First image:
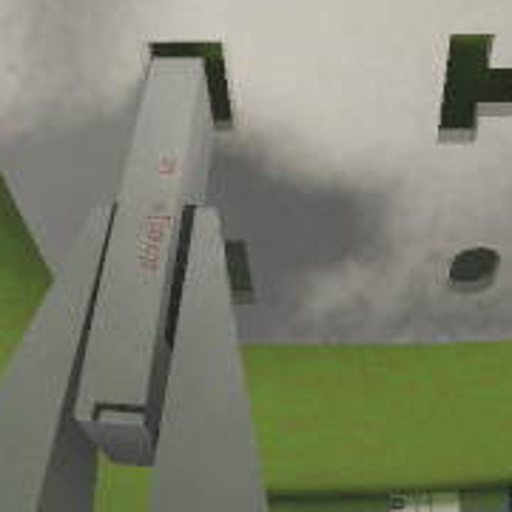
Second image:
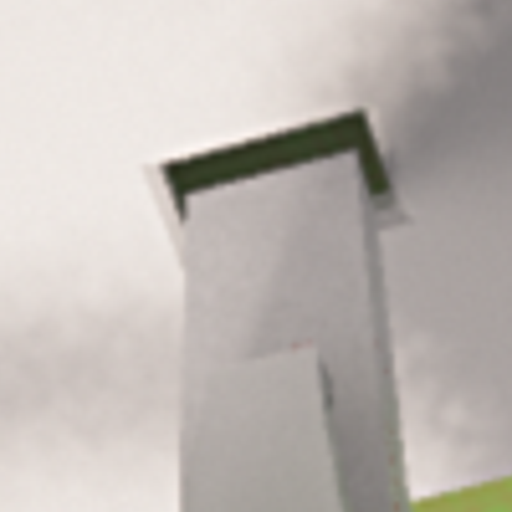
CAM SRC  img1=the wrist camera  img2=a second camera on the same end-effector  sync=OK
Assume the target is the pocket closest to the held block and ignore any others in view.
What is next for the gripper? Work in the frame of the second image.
It's lined up and straight, so push it straight in.

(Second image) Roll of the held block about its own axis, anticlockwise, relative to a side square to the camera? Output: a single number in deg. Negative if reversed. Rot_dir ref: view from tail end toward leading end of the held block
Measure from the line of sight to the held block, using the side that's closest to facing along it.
14
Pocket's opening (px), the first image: x=191, y=93
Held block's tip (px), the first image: x=185, y=94
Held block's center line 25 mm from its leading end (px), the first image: x=157, y=241
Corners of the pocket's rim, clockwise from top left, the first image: x=146, y=47, x=220, y=46, x=233, y=135, x=165, y=135
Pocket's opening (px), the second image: x=278, y=193
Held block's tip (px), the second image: x=282, y=203
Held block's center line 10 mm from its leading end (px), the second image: x=286, y=297
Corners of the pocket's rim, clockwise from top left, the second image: x=156, y=172, x=365, y=117, x=399, y=215, x=194, y=267
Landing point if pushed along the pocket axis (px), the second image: x=281, y=202
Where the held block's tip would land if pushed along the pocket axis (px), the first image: x=185, y=93
